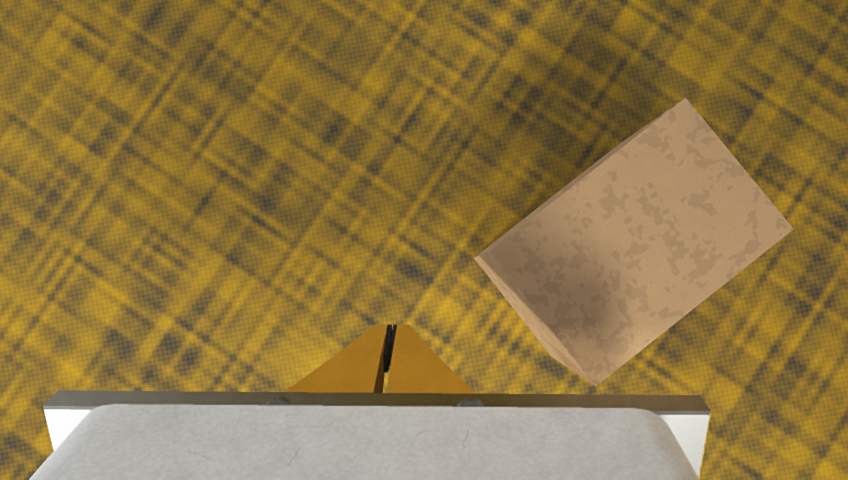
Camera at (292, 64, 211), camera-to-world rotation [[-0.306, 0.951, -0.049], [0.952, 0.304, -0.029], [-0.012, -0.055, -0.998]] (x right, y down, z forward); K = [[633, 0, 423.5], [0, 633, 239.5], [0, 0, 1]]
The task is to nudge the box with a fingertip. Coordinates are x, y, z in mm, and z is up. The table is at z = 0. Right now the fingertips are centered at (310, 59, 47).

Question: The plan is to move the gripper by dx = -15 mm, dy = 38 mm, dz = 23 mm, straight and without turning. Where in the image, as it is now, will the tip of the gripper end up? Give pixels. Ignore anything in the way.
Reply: (570, 329)

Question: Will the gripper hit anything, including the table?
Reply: No

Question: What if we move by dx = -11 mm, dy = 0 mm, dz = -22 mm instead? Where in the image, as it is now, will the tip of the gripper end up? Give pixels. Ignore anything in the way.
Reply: (409, 288)

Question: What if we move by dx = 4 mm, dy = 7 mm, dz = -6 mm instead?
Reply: (414, 351)

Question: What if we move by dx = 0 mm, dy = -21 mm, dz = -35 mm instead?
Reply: (335, 301)

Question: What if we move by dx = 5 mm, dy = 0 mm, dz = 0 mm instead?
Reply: (386, 351)
